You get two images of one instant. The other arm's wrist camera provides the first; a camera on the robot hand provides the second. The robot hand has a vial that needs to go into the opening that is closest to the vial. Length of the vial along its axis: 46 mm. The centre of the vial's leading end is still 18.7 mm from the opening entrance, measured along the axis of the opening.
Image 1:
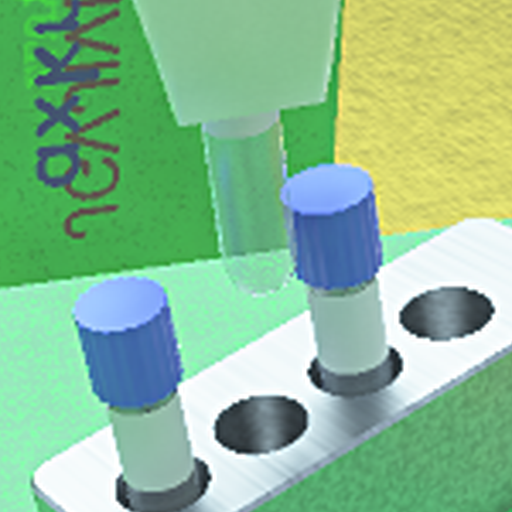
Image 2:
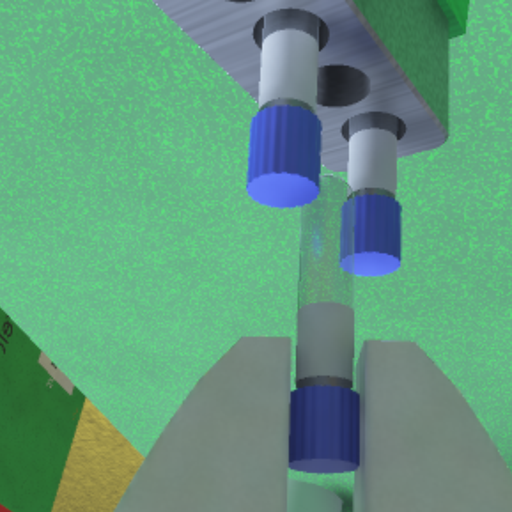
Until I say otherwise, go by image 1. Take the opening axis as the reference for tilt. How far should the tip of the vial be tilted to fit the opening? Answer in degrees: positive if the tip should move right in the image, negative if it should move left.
+2°
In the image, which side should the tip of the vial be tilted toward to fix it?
Right
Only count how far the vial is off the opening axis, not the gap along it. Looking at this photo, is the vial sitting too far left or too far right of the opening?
It's sitting too far right.
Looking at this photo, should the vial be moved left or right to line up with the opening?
It should be moved left.
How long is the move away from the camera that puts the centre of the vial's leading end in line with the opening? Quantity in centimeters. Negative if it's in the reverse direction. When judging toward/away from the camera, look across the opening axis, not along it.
-0.08
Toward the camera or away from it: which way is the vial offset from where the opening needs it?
Away
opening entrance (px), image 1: (260, 424)
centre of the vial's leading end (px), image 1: (264, 287)
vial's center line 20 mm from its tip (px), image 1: (243, 139)
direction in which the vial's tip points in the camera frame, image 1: [0.20, 0.81, 0.54]
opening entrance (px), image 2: (335, 86)
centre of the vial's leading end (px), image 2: (328, 178)
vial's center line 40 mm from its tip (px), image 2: (323, 424)
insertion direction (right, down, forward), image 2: [0.06, -0.97, 0.22]
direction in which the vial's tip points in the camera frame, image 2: [0.04, -0.97, 0.25]
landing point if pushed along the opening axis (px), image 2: (332, 73)
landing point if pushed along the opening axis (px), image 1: (288, 414)
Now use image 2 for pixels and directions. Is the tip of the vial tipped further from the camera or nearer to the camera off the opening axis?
further
